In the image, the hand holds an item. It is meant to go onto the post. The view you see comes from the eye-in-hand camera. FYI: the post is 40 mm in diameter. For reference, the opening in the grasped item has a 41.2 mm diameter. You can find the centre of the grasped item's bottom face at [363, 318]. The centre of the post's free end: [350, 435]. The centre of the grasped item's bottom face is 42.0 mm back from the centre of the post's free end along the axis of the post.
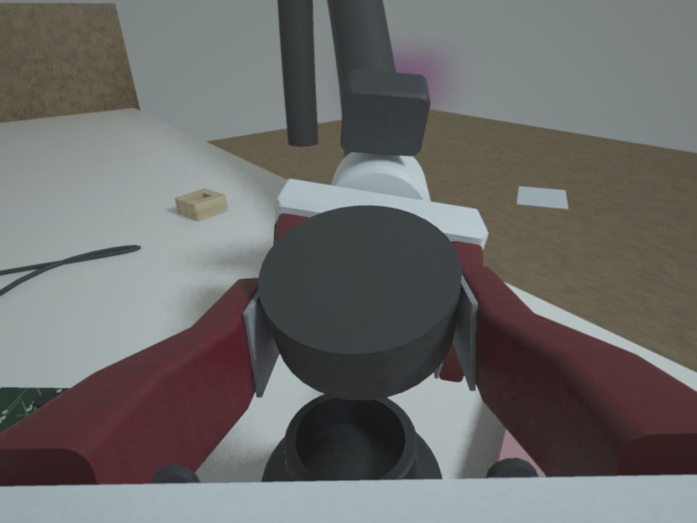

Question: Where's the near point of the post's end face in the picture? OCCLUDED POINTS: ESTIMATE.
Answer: [350, 495]
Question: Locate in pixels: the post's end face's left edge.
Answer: [286, 436]
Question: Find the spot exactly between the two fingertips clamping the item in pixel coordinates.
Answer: [363, 310]
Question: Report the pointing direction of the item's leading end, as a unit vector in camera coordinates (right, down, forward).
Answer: [0.09, 0.70, 0.71]
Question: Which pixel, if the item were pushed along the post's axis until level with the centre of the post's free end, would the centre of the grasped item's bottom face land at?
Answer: [364, 432]
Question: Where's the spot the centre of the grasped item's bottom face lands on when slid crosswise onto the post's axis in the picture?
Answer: [346, 320]
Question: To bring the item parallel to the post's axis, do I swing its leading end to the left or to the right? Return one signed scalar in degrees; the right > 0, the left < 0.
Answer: -4
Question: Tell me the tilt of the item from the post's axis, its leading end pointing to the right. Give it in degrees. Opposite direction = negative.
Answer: 4
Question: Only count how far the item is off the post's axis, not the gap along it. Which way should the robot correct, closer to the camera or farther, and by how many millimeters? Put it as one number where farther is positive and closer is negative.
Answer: -0.8 mm
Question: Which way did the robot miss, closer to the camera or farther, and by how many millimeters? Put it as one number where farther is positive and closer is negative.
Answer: +0.8 mm
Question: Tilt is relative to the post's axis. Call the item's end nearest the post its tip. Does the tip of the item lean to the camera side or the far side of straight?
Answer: It leans to the far side, by 17°.
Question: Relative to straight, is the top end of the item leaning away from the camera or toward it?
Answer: It leans 17 degrees toward the camera.
